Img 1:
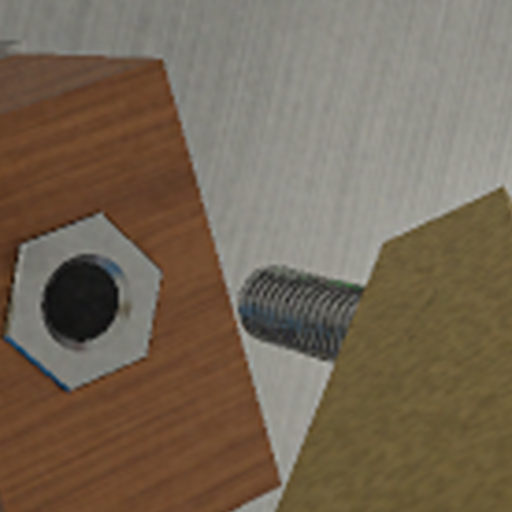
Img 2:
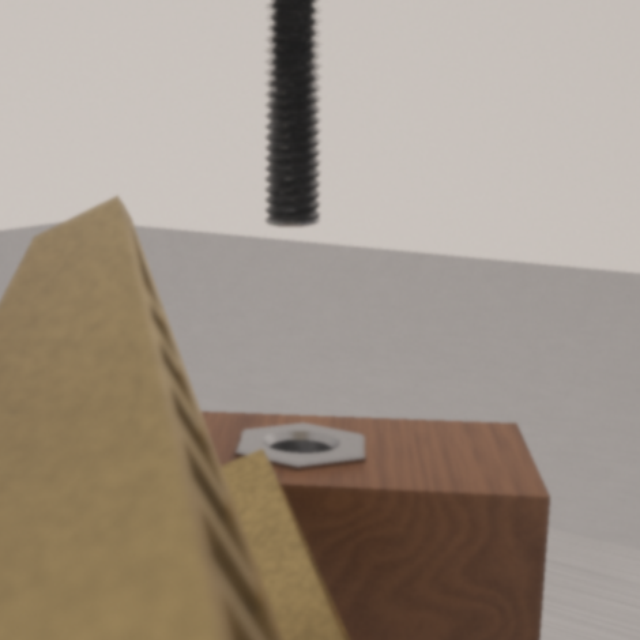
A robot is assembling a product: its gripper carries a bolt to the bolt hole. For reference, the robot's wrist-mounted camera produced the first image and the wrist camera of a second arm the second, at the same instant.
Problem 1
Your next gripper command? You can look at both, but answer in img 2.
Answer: Tilt the bolt's rear end 3° away from the viewer, pivoting on its tip. Shift the bolt 1.9 mm to the right and 5.4 mm toward the viewer. Then slide it straight in.
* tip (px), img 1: [270, 303]
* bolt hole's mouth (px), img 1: [87, 303]
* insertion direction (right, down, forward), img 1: [-0.60, -0.14, 0.79]
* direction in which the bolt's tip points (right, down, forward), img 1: [-0.55, -0.15, 0.82]
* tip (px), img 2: [292, 222]
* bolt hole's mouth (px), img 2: [301, 441]
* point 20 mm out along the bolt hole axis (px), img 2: [304, 304]
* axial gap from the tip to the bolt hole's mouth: 30.9 mm
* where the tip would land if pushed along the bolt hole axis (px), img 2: [288, 430]
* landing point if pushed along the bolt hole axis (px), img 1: [122, 269]

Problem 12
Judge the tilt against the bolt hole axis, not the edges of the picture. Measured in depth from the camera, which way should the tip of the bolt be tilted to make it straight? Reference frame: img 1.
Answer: Toward the camera

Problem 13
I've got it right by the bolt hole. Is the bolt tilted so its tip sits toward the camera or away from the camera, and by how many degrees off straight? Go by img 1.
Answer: Tip away from the camera, 3°
